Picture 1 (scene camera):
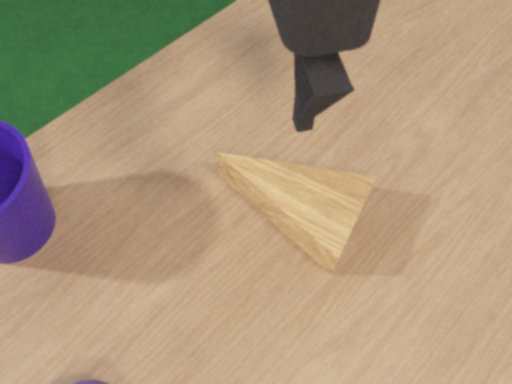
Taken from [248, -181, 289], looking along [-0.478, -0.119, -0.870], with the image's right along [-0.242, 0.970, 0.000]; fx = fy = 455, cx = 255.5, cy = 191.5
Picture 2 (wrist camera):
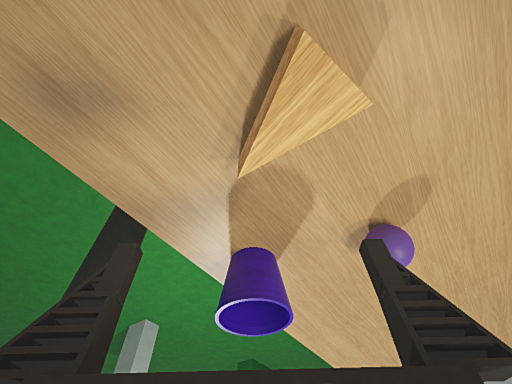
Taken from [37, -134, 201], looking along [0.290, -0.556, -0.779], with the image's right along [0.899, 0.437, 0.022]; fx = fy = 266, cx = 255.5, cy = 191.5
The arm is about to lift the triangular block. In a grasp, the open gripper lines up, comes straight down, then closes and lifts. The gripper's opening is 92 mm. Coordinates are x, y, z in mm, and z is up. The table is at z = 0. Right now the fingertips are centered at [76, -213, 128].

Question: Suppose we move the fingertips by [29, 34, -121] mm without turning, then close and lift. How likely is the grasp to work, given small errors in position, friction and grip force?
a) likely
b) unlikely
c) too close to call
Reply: a
